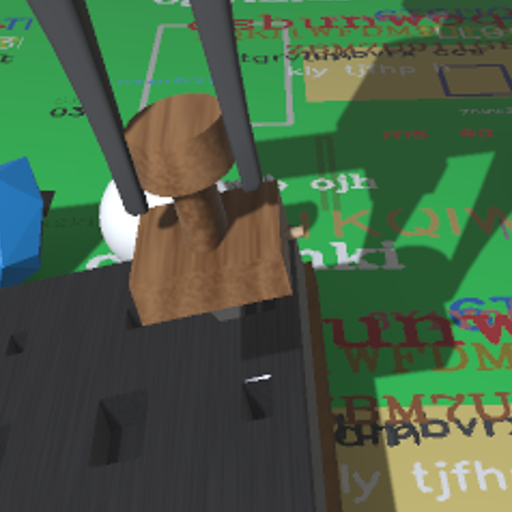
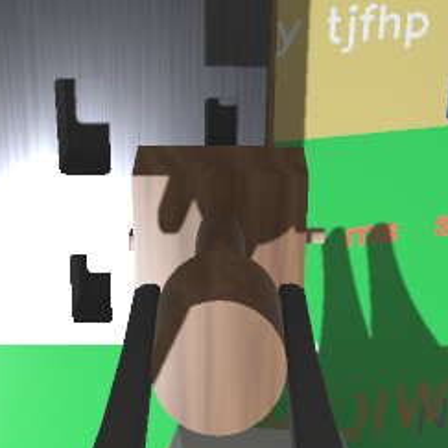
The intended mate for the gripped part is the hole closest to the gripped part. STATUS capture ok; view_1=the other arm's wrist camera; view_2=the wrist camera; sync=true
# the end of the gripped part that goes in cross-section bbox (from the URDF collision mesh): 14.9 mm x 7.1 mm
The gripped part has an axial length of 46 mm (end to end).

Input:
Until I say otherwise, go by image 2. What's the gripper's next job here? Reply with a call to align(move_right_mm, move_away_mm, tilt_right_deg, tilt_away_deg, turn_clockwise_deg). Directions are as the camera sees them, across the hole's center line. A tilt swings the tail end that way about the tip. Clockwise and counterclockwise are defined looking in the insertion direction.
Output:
align(0.0, 0.0, 0, 0, 0)
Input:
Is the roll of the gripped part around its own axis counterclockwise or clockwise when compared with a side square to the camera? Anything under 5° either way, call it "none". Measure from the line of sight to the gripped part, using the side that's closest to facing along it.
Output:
none
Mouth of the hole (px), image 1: x=257, y=398
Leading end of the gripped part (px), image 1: x=229, y=306
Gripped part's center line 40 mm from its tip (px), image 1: x=181, y=146
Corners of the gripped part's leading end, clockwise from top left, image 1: x=219, y=296, x=240, y=292, x=240, y=317, x=218, y=321
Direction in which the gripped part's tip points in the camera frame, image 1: [0.22, 0.85, 0.48]
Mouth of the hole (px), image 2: x=221, y=127
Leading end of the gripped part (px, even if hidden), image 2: x=220, y=190
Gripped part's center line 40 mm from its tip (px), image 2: x=219, y=337
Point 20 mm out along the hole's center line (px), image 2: x=220, y=174
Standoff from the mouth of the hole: 25.8 mm
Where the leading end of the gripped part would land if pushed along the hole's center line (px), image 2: x=221, y=127
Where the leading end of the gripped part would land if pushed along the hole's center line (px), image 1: x=257, y=398
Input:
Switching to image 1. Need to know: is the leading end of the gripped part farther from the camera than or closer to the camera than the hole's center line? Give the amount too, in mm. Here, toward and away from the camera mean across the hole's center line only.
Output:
0.0 mm
